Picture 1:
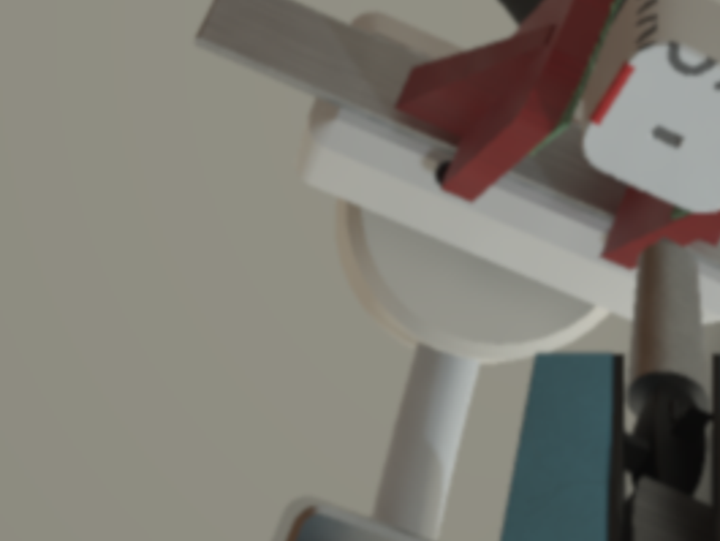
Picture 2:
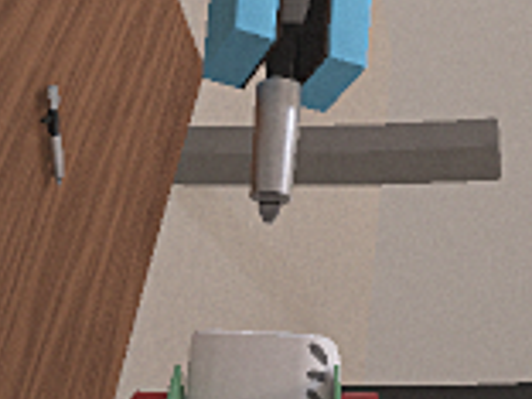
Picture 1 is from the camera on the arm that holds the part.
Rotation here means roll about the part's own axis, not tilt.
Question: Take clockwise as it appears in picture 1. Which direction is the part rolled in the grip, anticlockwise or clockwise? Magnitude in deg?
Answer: 29 degrees clockwise
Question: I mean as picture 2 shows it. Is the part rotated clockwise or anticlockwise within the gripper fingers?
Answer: anticlockwise
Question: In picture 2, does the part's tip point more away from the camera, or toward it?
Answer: toward
